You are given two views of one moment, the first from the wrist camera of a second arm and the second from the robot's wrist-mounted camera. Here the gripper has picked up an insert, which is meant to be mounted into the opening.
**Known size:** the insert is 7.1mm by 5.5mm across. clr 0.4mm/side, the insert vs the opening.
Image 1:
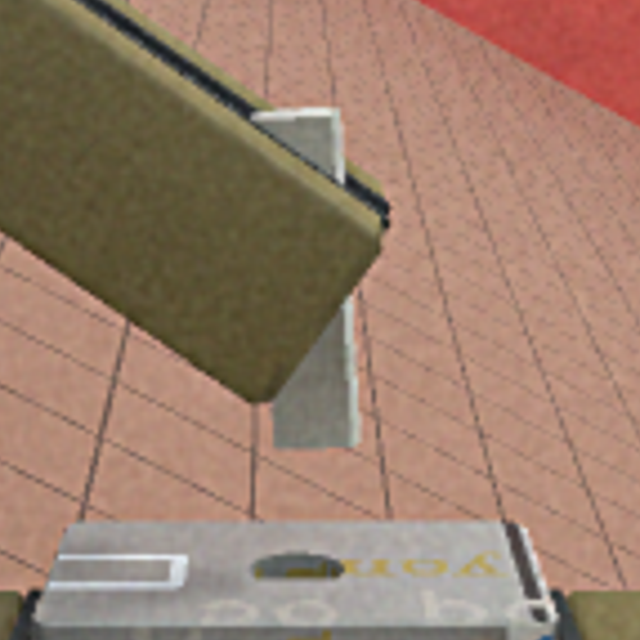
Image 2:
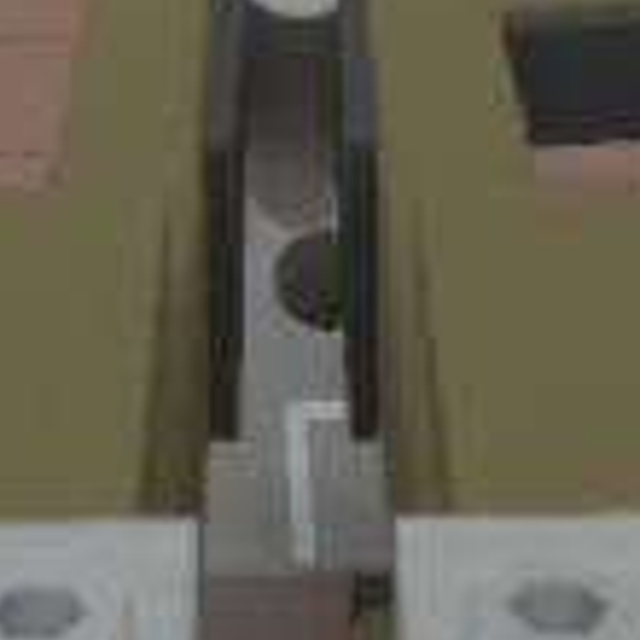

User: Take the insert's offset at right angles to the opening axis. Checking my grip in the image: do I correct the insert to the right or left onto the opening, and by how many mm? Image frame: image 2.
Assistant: Right, 1.9 mm

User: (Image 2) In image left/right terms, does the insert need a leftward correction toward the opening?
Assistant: No

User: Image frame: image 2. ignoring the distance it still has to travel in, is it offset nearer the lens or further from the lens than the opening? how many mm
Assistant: further from the lens, 1.5 mm

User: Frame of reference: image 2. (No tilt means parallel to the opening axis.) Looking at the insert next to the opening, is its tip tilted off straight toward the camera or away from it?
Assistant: Its tip is tilted off away from the camera.

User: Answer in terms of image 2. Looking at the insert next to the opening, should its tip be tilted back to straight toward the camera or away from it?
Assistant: Its tip should be tilted back toward the camera.

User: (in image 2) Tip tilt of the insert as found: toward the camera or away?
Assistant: As found, the tip is tilted 4° away from the camera.
